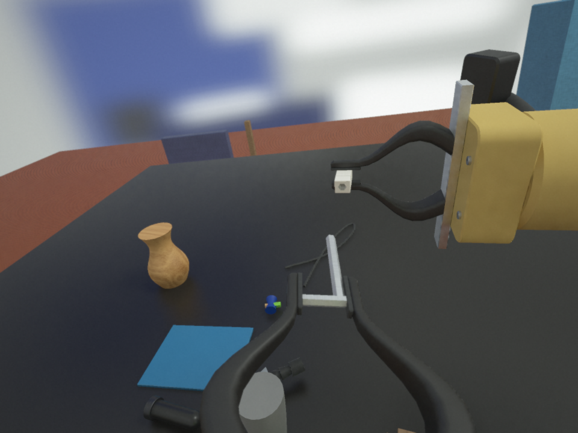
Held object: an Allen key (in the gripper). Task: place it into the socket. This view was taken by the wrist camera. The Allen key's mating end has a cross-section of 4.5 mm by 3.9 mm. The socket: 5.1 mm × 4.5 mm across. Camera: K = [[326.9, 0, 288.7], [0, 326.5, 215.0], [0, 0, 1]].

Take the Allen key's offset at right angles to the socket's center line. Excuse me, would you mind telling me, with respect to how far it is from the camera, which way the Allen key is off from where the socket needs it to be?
Too far from the camera

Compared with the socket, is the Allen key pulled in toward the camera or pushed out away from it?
Pushed out

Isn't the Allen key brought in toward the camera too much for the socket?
No

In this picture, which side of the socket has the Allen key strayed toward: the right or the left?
It has strayed toward the left.

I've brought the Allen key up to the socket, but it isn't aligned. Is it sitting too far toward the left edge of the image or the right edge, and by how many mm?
The left edge, 1.2 mm

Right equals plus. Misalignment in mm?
-1.2 mm

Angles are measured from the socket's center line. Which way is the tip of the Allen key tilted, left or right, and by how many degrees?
Left, 11 degrees

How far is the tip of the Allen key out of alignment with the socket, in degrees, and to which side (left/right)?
11 degrees, left

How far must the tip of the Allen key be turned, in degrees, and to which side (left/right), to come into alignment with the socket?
11 degrees, right
